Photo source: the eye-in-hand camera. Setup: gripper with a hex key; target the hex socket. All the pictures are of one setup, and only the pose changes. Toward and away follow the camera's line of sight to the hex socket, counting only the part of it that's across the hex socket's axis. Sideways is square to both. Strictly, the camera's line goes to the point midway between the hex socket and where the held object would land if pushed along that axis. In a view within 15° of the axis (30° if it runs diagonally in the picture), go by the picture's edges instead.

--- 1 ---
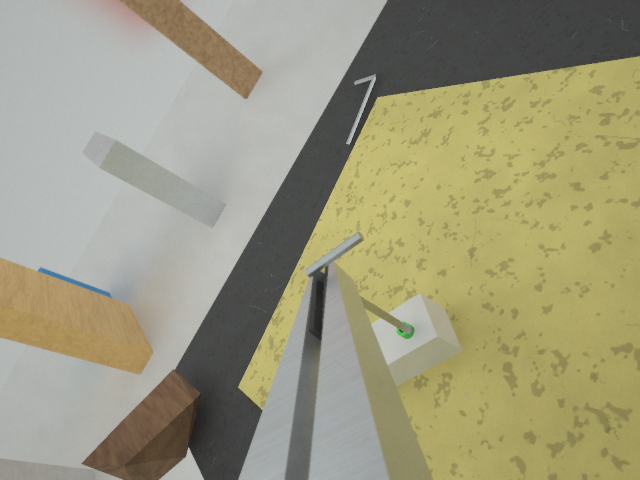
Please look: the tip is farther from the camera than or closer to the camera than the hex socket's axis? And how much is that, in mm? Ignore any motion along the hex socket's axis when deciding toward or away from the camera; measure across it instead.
closer, 3.8 mm
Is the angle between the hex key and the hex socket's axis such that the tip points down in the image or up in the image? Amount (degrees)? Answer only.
down, 2 degrees
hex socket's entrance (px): [402, 328]
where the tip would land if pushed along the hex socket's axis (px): [408, 330]

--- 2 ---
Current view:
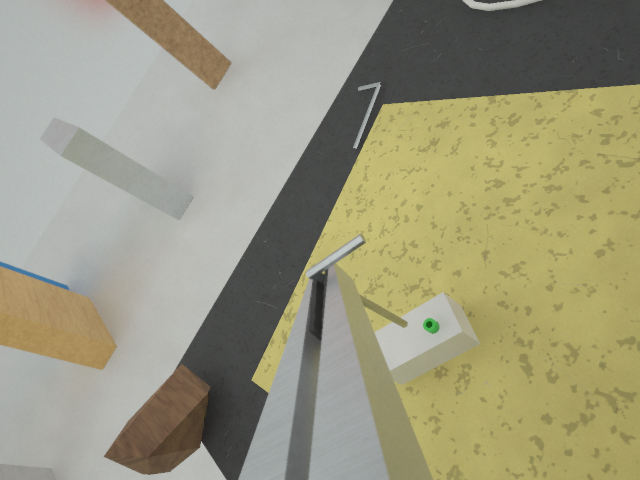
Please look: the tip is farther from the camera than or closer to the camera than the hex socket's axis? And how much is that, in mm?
closer, 5.2 mm
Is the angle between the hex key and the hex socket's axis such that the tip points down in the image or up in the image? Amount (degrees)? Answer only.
up, 1 degree
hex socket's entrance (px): [429, 324]
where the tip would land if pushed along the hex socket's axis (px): [430, 339]

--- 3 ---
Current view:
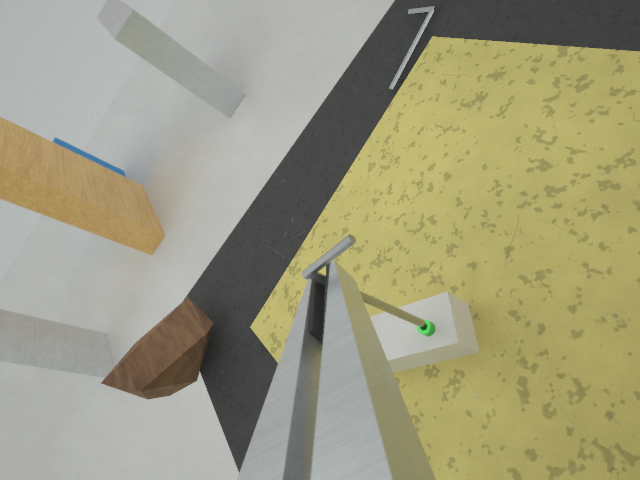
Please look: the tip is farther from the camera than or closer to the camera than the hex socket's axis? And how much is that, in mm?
closer, 1.6 mm
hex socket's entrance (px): [423, 326]
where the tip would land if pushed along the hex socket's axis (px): [427, 325]

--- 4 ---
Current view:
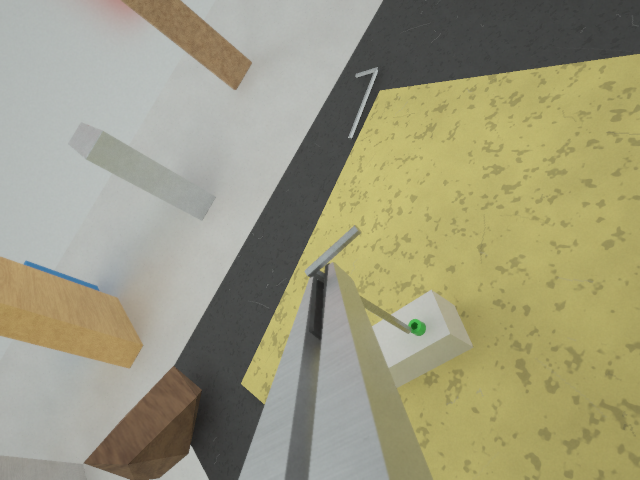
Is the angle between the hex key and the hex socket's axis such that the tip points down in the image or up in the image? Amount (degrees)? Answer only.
down, 2 degrees
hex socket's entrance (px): [414, 325]
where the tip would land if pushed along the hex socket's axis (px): [411, 331]
